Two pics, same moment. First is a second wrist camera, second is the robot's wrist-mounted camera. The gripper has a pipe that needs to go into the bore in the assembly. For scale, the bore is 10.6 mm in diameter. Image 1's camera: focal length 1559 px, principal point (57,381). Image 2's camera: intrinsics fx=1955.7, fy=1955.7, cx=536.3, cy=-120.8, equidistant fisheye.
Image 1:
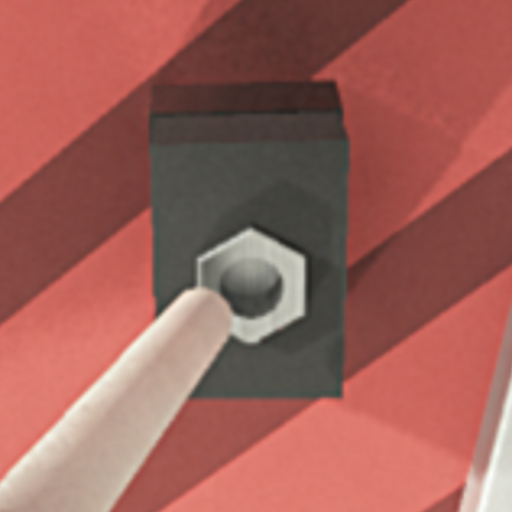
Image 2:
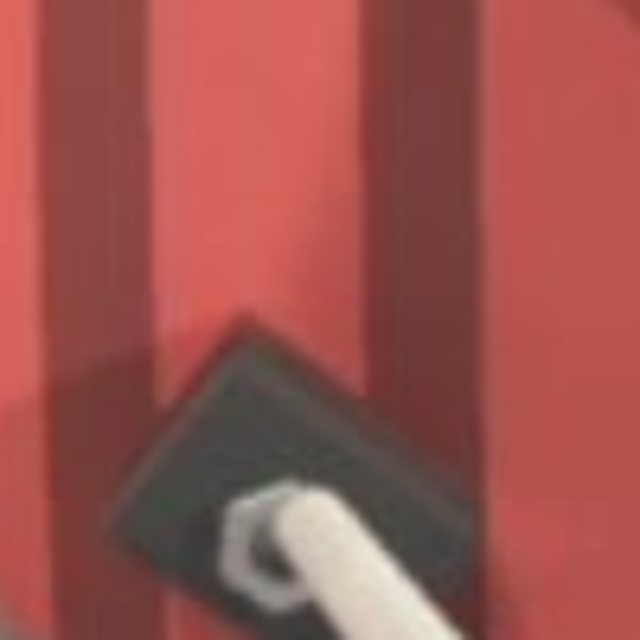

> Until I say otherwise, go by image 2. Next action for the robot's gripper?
Tilt the pipe's tail end 13° to the left, pivoting on its tip. Move the pipe 4 mm to the left and 7 mm away from the viewer. Then push it straight in.
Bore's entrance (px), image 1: (251,288)
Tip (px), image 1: (201,320)
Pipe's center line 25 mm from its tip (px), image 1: (175,351)
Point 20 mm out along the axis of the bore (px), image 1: (255,330)
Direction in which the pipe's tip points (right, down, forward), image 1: [0.23, -0.21, 0.95]
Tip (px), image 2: (311,526)
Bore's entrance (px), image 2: (283,550)
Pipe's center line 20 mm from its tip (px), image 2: (345,570)
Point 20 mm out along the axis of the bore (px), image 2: (281,597)
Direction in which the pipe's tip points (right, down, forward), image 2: [-0.32, 0.03, 0.95]
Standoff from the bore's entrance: 11 mm
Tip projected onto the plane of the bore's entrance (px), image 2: (311,501)
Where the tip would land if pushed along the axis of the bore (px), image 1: (201,296)
